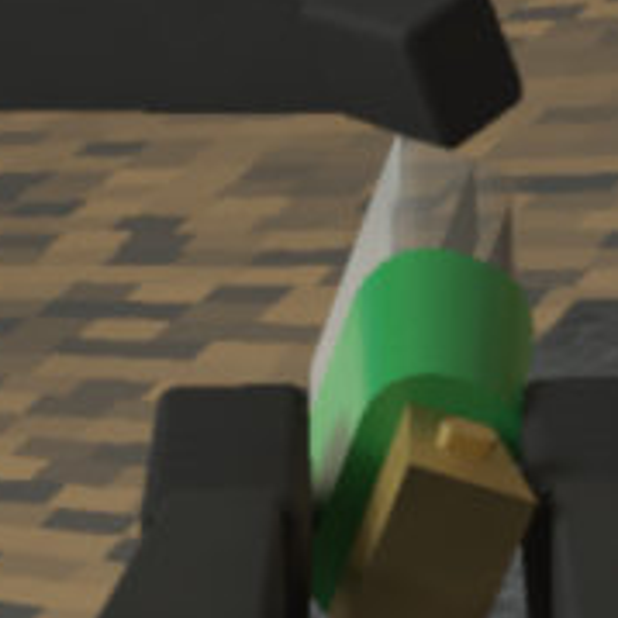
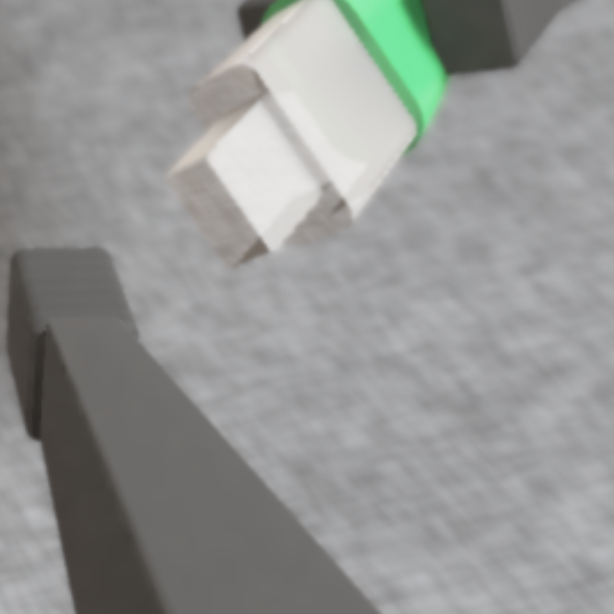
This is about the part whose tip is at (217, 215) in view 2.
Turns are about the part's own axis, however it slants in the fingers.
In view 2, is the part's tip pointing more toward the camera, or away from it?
Toward

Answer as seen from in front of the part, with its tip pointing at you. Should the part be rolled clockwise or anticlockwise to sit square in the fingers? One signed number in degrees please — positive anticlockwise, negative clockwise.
-20

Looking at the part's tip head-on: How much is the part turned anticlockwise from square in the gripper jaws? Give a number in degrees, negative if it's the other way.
20
